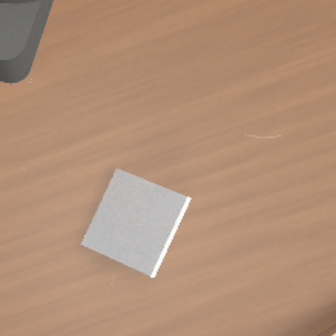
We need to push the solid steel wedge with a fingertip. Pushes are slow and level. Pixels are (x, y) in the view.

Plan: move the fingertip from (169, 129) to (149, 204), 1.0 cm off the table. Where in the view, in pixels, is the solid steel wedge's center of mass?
(143, 226)

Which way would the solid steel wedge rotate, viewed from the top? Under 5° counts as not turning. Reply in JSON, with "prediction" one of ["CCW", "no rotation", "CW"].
{"prediction": "no rotation"}
